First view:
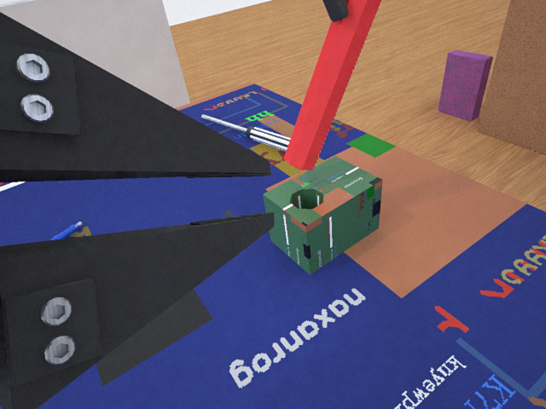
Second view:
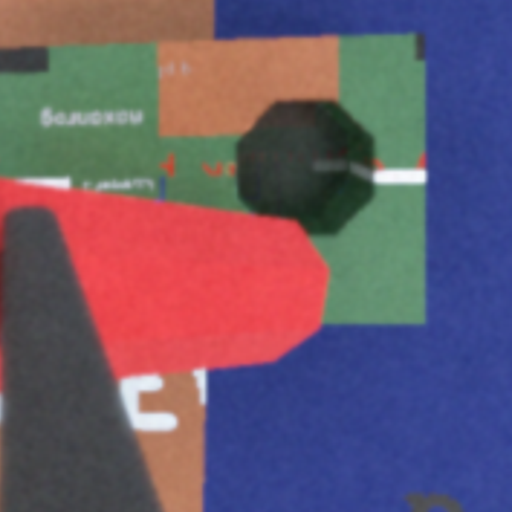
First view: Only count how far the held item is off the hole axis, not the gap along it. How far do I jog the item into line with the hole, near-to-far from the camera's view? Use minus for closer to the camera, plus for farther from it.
-18.2 mm
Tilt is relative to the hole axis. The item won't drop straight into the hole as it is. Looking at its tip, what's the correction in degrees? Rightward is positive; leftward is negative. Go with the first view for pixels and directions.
+24°
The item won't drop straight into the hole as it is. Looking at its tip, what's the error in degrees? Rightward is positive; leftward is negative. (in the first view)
-24°
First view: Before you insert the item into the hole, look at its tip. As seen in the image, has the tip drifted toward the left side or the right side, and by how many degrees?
The left side, 24 degrees
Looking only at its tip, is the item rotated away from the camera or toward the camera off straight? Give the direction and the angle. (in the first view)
Toward the camera, 8°
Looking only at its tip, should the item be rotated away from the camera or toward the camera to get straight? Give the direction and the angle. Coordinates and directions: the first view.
Away from the camera, 8°
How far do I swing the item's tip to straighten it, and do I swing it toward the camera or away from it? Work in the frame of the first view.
8°, away from the camera
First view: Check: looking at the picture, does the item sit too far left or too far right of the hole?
Too far left
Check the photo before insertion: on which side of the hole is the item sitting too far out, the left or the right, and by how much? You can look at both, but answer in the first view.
The left, 3.2 mm
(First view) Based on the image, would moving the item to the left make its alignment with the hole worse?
Yes
